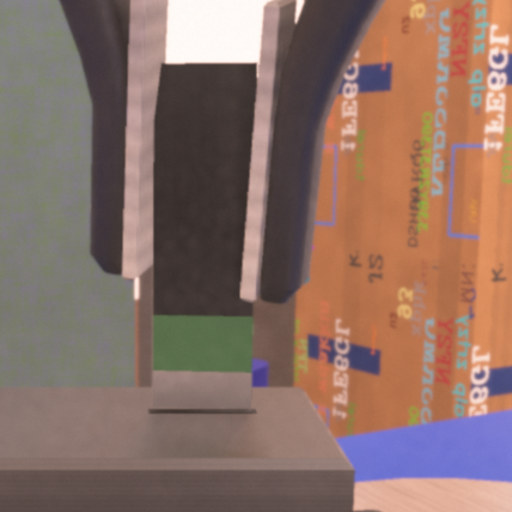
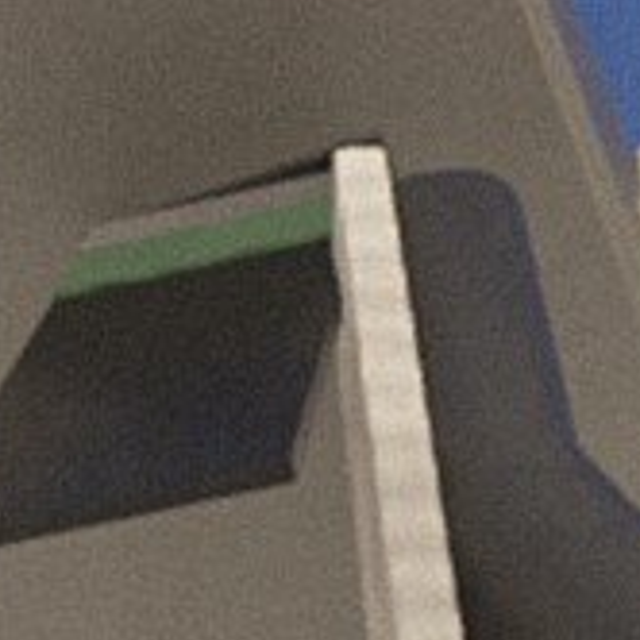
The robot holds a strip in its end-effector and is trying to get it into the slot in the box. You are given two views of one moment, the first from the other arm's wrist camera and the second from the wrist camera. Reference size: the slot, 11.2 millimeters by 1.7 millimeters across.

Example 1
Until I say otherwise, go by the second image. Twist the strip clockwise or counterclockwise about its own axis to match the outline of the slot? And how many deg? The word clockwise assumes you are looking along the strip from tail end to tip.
counterclockwise, 6.4 degrees

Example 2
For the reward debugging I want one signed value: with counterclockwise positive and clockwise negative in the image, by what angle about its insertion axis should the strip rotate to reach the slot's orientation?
6.4°

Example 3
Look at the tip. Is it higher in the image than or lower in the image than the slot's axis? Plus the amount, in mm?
higher, 0.2 mm

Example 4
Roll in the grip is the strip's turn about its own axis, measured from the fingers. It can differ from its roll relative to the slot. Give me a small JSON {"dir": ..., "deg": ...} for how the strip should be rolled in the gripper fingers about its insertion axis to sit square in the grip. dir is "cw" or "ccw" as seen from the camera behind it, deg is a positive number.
{"dir": "cw", "deg": 13.7}

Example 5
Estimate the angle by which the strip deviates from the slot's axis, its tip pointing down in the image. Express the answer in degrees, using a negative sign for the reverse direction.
0.0
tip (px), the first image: x=202, y=406
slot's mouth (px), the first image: x=202, y=411
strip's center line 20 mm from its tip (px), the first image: x=203, y=220
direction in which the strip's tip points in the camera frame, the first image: [0.00, 0.98, 0.20]
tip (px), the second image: x=237, y=209
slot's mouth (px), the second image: x=240, y=212
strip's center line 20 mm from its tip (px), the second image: x=171, y=353
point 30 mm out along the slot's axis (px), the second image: x=134, y=449
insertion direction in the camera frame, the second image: [0.11, -0.07, 0.99]
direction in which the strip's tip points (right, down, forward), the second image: [0.11, -0.07, 0.99]
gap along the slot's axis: 0.5 mm
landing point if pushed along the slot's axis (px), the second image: x=238, y=206
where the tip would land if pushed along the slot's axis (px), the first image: x=202, y=410

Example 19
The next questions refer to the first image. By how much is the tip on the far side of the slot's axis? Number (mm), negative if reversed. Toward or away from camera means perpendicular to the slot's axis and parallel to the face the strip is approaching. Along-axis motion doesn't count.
0.2
